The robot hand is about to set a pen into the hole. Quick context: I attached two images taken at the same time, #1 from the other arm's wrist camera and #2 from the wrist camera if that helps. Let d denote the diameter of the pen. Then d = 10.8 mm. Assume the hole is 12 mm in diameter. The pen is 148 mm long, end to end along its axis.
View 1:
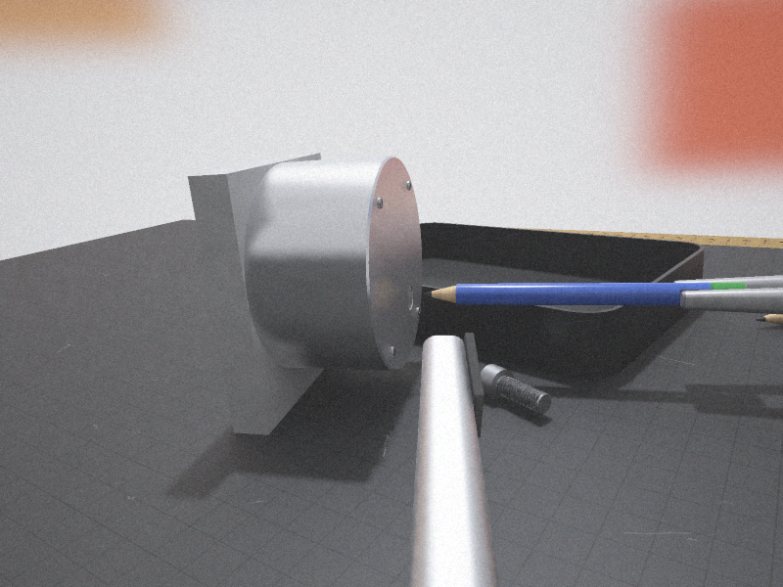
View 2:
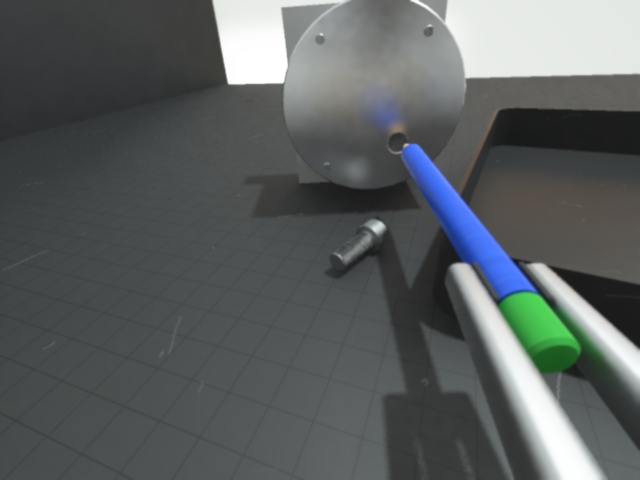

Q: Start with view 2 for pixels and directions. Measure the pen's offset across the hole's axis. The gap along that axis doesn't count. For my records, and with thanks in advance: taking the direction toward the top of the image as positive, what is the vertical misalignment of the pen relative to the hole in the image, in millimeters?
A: +1.0 mm

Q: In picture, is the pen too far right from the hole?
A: Yes

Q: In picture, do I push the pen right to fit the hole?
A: No

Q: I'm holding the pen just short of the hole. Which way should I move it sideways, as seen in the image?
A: Left.
